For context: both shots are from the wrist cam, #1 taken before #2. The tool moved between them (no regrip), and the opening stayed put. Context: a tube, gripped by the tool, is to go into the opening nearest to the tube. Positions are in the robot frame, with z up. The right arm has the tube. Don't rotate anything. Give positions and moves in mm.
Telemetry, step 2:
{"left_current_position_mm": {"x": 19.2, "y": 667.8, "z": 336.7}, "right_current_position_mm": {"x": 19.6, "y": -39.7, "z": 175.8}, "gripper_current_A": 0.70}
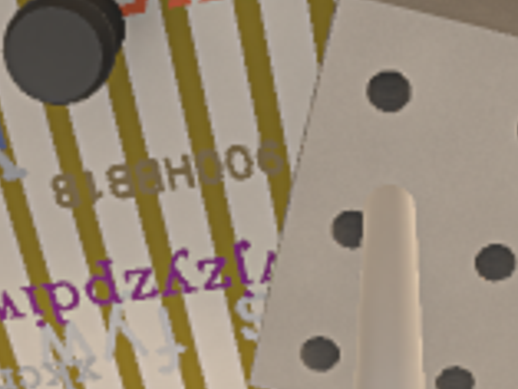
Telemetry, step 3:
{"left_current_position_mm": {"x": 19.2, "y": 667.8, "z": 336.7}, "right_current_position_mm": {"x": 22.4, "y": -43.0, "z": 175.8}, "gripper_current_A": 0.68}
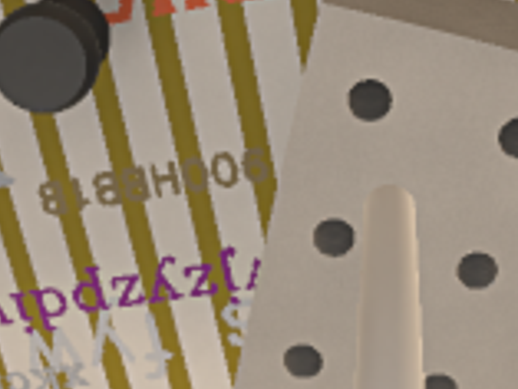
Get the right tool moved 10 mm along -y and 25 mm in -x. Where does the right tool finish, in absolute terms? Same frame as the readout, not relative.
{"x": -2.6, "y": -53.0, "z": 175.8}
